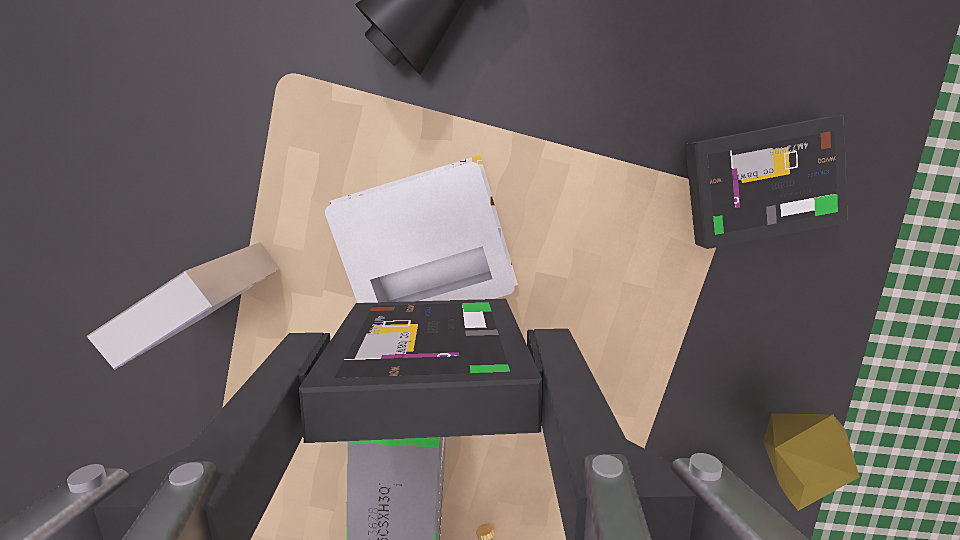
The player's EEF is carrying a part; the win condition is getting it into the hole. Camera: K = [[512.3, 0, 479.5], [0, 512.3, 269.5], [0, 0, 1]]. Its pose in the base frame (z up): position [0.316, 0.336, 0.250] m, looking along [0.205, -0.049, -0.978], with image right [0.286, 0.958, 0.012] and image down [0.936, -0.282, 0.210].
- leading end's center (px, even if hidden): (432, 317)
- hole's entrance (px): (431, 279)
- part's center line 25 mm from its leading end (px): (429, 342)
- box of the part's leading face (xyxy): [358, 300, 503, 335]
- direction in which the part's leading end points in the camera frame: [-0.06, -0.20, 0.98]

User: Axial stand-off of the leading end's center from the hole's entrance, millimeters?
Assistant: Unclear when looking along the axis: roughly 41 to 65 mm. A side view would help.
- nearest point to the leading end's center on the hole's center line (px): (416, 320)
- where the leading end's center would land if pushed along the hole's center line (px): (442, 277)

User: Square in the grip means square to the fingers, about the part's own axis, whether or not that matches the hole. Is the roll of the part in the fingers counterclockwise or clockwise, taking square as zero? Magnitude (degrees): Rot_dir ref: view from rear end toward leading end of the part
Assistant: 0°

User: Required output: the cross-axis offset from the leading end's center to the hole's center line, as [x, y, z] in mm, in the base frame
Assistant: [-0.6, -5.2, 0.0]

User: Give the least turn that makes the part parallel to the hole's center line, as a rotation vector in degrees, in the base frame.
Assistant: [3, 0, 0]

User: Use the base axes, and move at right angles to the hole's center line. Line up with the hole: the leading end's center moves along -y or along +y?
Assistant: -y

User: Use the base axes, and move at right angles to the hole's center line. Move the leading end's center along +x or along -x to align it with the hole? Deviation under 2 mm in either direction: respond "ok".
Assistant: ok

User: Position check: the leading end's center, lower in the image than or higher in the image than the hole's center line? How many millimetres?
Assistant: 0.9 mm higher

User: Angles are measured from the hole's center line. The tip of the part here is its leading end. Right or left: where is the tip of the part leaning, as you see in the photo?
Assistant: left

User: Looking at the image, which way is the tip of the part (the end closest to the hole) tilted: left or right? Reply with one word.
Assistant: left

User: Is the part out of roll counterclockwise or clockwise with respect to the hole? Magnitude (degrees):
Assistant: 16° clockwise

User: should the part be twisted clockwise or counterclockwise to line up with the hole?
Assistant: counterclockwise

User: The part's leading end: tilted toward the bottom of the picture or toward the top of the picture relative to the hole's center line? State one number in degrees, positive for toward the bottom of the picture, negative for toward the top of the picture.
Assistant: 1

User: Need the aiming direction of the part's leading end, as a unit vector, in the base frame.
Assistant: [0.00, -0.05, -1.00]
